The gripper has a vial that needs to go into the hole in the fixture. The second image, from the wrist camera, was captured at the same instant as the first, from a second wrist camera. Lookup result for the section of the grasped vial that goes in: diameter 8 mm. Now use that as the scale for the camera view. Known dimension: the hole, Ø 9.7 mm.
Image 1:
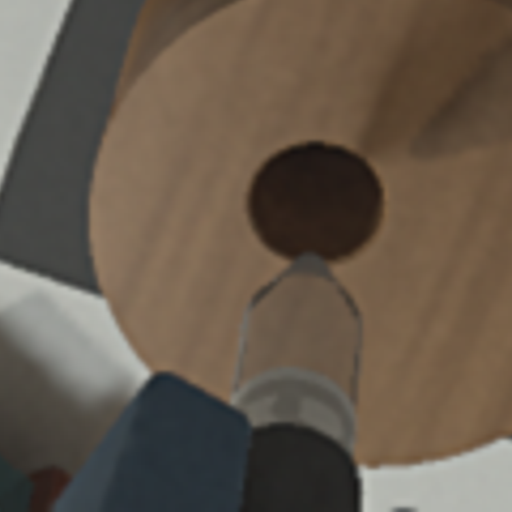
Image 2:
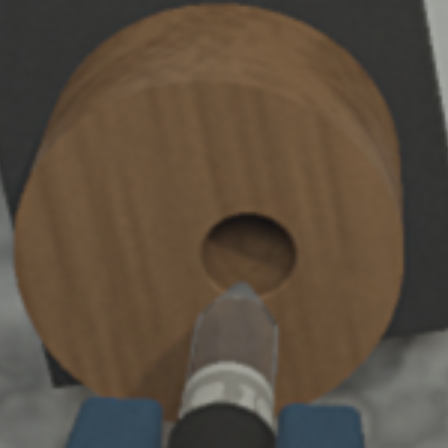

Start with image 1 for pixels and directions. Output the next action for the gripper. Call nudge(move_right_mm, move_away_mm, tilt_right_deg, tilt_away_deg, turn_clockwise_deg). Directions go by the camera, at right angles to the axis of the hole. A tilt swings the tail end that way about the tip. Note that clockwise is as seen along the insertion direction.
nudge(0.0, -0.6, 0, 0, 0)
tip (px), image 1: [309, 266]
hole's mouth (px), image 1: [317, 204]
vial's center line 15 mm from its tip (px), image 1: [294, 400]
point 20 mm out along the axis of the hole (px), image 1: [297, 373]
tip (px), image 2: [241, 290]
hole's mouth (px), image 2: [248, 256]
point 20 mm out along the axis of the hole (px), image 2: [234, 377]
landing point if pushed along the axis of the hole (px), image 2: [246, 252]
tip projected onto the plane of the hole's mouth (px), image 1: [316, 211]

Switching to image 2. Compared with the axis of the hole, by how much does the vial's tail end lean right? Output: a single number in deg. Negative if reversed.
0

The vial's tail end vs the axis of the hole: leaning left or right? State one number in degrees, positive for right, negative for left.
0

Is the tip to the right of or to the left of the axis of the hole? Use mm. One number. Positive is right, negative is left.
-0.3
